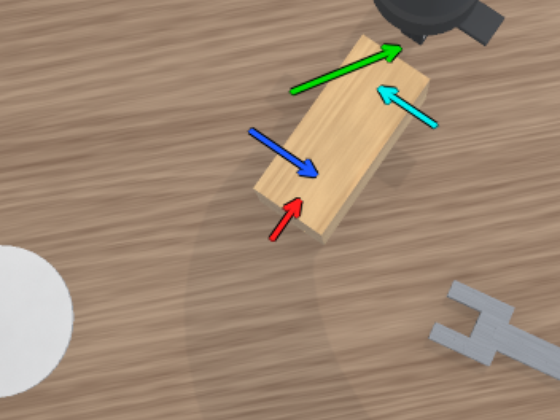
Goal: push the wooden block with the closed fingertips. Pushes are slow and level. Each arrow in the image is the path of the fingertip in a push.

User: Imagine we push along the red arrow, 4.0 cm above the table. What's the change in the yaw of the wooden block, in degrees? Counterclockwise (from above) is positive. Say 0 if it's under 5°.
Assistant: 0
